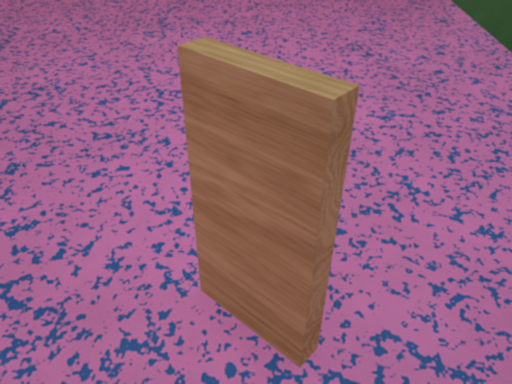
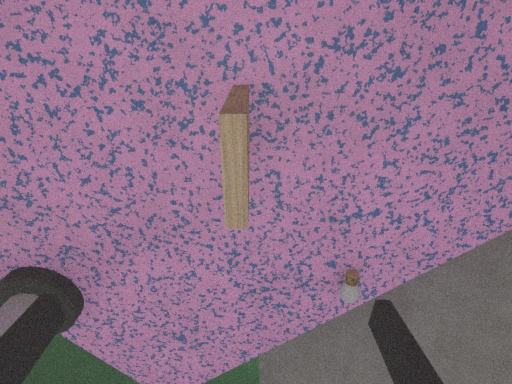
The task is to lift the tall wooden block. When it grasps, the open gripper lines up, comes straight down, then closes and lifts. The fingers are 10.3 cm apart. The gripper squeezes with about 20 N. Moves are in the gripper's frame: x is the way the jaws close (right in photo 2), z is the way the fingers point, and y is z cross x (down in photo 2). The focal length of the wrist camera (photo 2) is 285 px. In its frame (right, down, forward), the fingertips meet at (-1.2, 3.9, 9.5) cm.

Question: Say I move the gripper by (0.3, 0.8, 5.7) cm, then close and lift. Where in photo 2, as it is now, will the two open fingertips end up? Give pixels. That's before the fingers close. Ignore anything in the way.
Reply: (136, 229) and (332, 233)

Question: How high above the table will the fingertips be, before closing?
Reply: 12.1 cm

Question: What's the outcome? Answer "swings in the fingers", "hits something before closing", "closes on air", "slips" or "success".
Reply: closes on air

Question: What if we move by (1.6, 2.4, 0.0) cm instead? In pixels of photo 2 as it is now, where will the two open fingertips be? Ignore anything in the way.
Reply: (123, 354) and (399, 357)

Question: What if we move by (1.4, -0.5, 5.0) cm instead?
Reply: (152, 215) and (363, 221)

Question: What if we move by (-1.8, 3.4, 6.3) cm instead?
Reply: (110, 259) and (288, 263)

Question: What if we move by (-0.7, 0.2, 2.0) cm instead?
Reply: (75, 268) and (334, 273)
